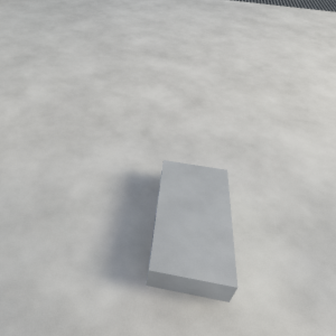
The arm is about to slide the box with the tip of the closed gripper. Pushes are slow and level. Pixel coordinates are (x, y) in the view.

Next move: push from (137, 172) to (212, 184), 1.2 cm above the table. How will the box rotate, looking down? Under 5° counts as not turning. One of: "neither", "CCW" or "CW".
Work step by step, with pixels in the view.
In the view, it goes mostly right.
The center of mass is at (191, 220).
The push's line passes above the center of mass.
Pushing right, above the center of mass, turns it clockwise.
Answer: CW
